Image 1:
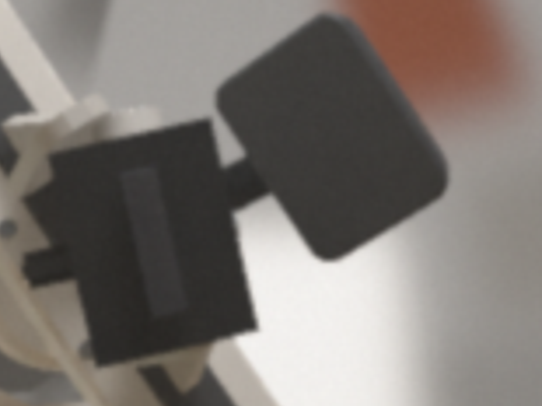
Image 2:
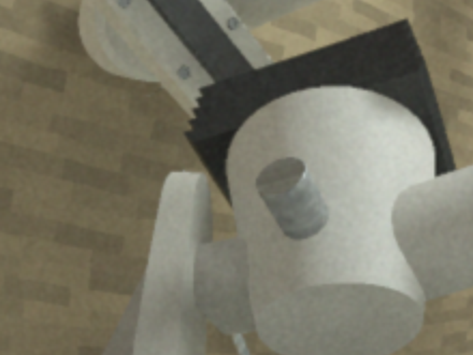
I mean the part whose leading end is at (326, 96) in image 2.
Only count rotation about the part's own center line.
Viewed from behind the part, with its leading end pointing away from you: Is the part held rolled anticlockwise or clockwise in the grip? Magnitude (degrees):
Anticlockwise, 21°
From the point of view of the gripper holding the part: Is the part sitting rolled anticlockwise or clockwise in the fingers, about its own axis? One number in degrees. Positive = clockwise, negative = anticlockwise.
-21
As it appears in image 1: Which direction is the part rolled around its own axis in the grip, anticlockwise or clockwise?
Clockwise
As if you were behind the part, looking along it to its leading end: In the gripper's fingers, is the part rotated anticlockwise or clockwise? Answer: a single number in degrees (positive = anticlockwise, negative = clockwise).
21
